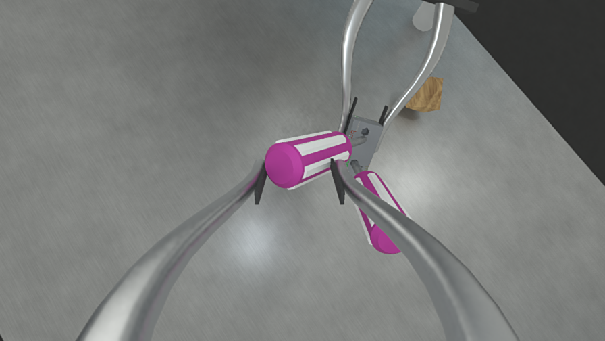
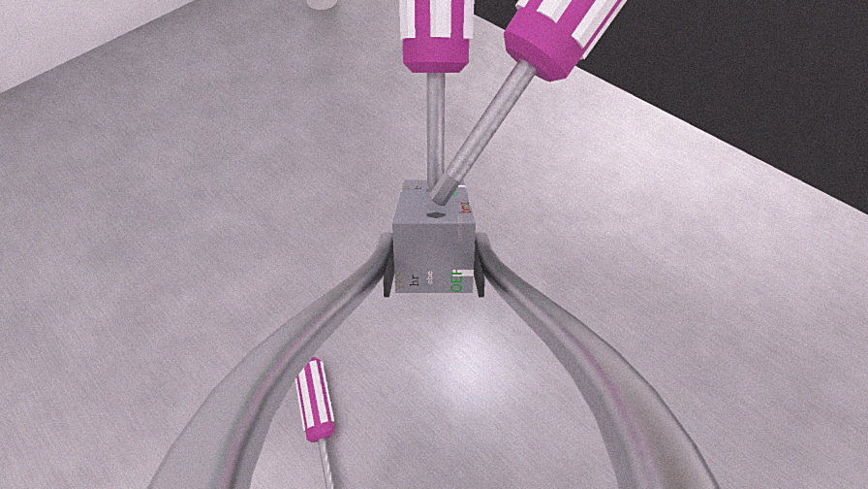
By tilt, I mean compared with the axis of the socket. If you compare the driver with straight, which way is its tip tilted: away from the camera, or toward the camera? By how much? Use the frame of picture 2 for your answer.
Toward the camera, 2.1 degrees
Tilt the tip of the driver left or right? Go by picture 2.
Right
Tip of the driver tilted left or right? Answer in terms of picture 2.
Left
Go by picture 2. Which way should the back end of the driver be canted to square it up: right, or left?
It should be canted left.
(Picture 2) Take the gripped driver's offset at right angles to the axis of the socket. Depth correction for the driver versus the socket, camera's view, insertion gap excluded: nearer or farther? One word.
nearer
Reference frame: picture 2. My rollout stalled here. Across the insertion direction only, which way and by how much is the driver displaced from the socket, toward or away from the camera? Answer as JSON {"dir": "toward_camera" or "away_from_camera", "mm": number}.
{"dir": "away_from_camera", "mm": 6}
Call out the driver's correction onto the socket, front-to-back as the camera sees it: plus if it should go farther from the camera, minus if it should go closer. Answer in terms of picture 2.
-6 mm
